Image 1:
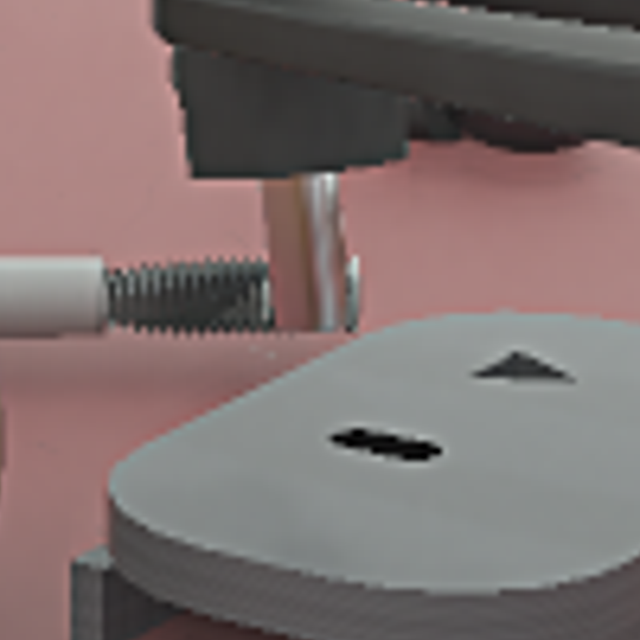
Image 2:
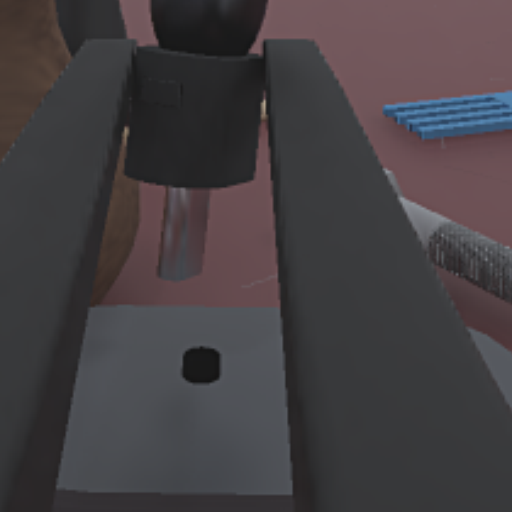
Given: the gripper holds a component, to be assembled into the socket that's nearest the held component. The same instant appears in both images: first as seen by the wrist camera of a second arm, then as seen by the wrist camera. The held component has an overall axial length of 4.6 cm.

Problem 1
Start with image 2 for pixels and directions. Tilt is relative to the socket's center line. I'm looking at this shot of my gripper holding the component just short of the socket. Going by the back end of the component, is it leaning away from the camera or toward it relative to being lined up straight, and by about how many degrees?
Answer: Away from the camera, 12°
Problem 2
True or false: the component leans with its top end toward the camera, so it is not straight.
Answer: False
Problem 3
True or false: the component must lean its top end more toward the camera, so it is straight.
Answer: True
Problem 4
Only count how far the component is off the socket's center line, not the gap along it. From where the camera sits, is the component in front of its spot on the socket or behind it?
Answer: behind
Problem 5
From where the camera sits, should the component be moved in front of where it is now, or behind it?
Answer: in front
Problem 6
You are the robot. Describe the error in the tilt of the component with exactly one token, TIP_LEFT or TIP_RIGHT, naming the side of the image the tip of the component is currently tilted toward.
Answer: TIP_LEFT
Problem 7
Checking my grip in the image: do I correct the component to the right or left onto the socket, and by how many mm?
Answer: Right, 2.9 mm
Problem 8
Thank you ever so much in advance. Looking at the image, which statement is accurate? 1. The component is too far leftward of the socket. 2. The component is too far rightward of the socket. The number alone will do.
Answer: 1
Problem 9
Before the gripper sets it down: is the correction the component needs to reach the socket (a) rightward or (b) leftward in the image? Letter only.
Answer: a
